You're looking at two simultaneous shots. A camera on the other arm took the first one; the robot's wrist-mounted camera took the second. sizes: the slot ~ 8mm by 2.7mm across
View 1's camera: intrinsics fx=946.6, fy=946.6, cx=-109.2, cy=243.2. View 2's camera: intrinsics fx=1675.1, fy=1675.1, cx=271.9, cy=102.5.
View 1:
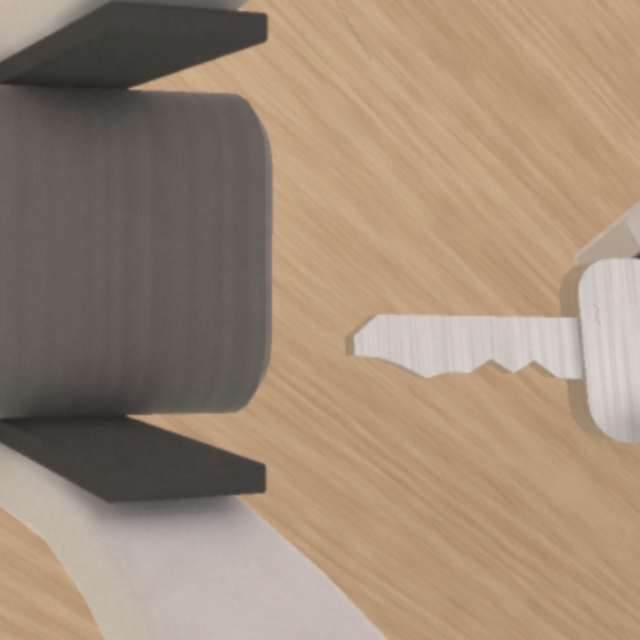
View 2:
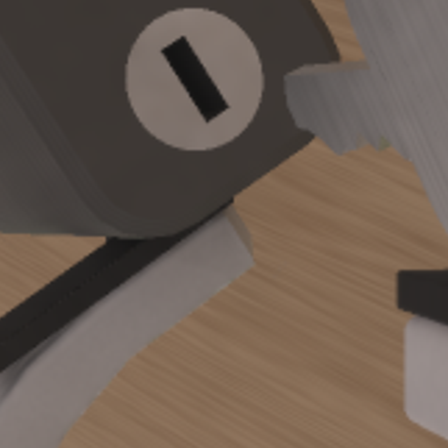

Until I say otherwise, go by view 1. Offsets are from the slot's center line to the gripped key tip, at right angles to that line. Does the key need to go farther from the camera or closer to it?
Closer to the camera, by 1.4 mm.
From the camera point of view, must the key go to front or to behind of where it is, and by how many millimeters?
To front, 1.4 mm
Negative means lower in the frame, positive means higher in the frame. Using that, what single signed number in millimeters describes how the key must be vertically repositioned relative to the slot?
+5.4 mm
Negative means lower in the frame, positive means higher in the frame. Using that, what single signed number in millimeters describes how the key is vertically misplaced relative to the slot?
-5.4 mm
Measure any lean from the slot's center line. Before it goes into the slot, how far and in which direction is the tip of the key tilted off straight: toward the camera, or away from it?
6° away from the camera
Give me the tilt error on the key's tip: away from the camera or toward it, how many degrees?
Away from the camera, 6°
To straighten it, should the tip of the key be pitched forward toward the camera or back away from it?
The tip should be pitched forward toward the camera.
